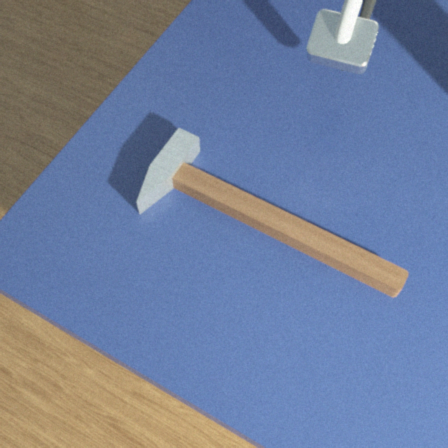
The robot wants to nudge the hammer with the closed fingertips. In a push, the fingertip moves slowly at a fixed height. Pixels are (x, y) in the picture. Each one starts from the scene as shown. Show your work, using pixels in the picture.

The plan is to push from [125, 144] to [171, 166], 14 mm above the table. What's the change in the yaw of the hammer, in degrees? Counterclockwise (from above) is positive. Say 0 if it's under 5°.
Center of mass: [185, 174]
The line of the push goes through the center of mass.
That leaves almost no lever to turn it.
Answer: 0

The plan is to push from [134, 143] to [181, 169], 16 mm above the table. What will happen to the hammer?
Center of mass: [185, 174]
Looking along the push, its line passes 1 mm left of the center of mass.
That leaves almost no lever to turn it.
Answer: It slides along with almost no turn.
